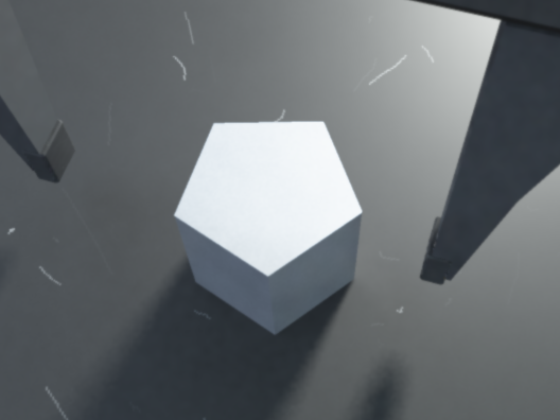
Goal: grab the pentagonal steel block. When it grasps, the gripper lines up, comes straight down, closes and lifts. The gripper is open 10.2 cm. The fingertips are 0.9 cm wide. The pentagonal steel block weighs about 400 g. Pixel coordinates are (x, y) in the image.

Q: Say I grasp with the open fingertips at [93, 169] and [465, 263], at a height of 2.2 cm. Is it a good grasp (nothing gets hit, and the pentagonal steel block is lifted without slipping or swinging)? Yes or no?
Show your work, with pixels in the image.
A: Way in: clear.
The fingers overlap it by 1.8 cm from their tips.
Width at the pads: 4.2 cm
Once gripped, the pads press on it head-on.
Weight: about 400 g
Center of mass: [272, 225], 0.4 cm horizontally from the middle of where it's gripped
The pads can hold that.
Answer: Yes
